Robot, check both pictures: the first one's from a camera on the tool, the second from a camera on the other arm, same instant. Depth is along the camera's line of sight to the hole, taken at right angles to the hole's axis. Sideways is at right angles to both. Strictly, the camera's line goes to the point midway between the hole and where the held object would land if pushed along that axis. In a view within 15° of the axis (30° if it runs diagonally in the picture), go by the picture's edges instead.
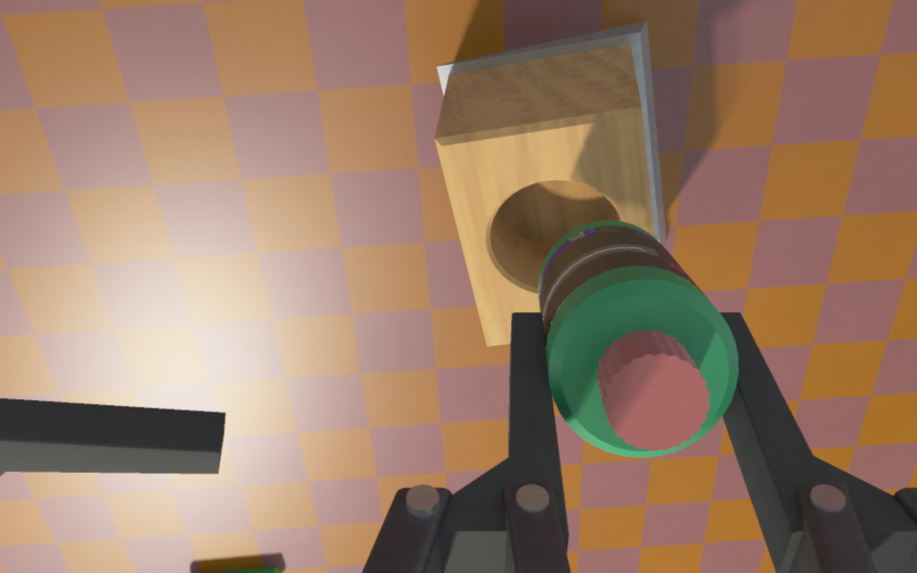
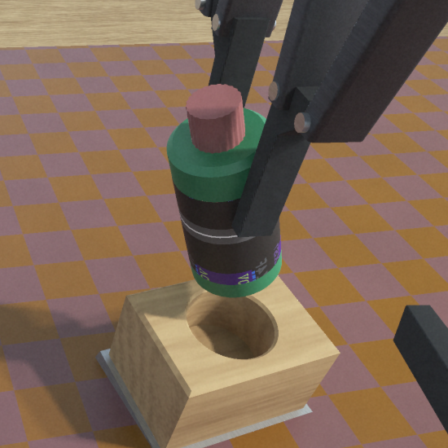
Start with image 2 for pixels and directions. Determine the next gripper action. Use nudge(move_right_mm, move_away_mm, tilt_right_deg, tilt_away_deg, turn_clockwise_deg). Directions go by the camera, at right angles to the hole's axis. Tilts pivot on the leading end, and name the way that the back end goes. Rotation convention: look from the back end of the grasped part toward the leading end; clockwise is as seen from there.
nudge(6.2, -9.0, 19, 13, 0)
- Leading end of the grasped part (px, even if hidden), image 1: (605, 285)
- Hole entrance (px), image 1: (556, 239)
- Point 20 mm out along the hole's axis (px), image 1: (556, 291)
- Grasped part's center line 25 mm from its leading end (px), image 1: (619, 316)
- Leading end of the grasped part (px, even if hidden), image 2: (236, 266)
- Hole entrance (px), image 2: (231, 321)
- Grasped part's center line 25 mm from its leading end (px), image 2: (229, 216)
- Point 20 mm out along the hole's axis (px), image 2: (249, 282)
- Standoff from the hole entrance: 16.5 mm
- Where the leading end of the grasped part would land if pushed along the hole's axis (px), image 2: (222, 298)
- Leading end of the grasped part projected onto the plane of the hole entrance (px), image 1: (602, 243)
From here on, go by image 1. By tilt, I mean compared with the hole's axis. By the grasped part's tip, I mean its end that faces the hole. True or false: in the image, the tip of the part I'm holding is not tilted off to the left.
False
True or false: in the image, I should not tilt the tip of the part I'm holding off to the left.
True
